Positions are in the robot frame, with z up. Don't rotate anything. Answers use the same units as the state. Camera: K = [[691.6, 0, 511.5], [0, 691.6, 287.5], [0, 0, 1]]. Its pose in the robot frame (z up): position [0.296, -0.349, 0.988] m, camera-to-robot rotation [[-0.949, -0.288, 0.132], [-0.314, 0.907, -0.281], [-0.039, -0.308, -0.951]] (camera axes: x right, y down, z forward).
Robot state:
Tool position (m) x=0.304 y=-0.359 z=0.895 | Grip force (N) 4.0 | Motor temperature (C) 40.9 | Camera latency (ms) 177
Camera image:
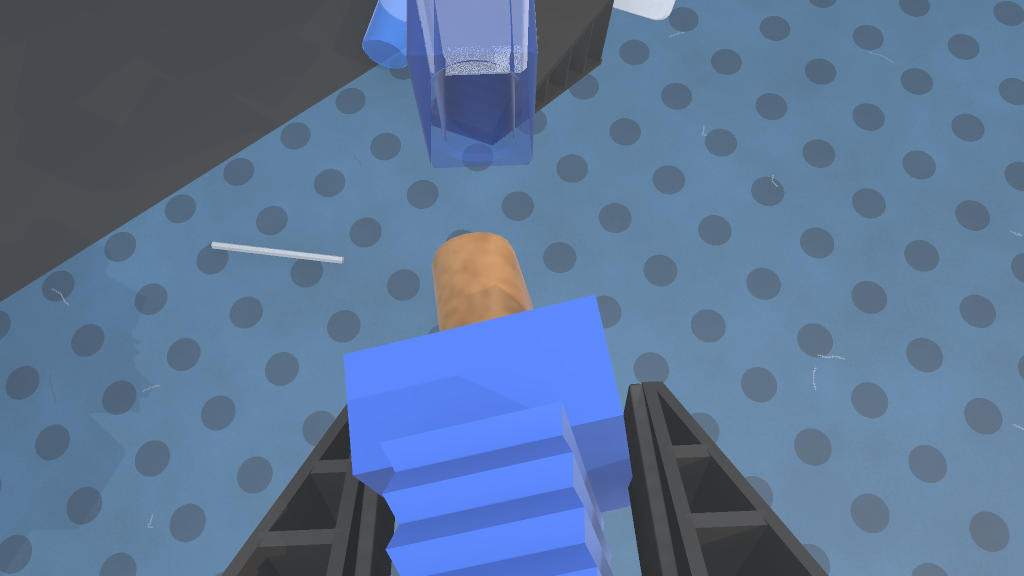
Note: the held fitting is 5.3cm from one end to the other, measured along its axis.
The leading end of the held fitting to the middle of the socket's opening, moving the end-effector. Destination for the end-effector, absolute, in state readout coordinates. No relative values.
x=0.313 y=-0.383 z=0.897
